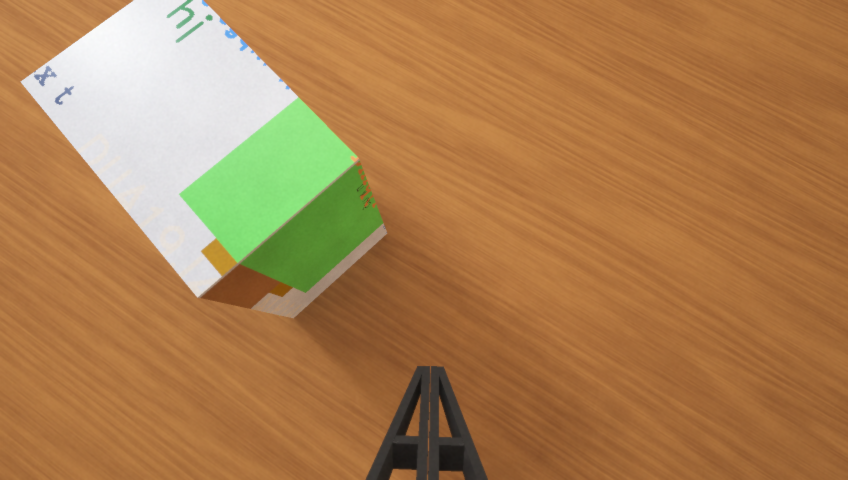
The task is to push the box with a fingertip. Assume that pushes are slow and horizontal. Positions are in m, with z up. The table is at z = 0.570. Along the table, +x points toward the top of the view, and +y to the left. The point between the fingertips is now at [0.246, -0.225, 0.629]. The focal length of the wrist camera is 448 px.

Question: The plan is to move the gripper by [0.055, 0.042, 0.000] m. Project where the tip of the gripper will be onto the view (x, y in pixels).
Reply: [292, 185]

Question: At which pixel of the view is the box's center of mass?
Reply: [244, 174]

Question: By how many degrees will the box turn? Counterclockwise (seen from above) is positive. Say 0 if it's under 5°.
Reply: 6
